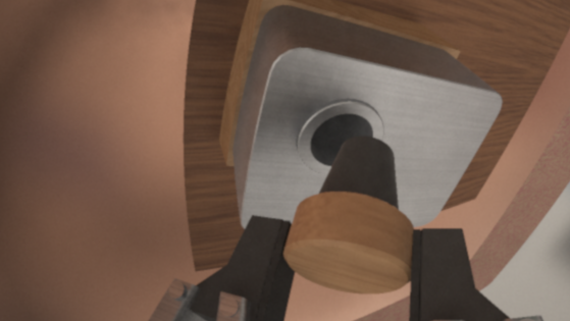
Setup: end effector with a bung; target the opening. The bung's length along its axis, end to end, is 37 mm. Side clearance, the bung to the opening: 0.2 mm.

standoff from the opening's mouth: 13.1 mm
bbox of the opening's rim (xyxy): [310, 113, 373, 166]
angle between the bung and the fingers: 0.0 degrees
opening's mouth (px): x=342, y=141
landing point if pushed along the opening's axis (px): x=353, y=129
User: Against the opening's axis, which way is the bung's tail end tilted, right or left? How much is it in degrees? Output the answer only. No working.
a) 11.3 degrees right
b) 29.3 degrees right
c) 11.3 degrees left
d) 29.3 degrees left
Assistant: d
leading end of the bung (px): x=367, y=155
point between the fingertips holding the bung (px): x=353, y=236
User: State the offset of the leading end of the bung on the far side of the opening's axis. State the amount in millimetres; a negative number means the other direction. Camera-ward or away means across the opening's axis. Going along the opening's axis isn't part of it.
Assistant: -2.5
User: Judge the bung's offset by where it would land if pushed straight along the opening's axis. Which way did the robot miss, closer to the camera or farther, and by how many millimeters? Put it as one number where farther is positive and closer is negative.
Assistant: -2.5 mm
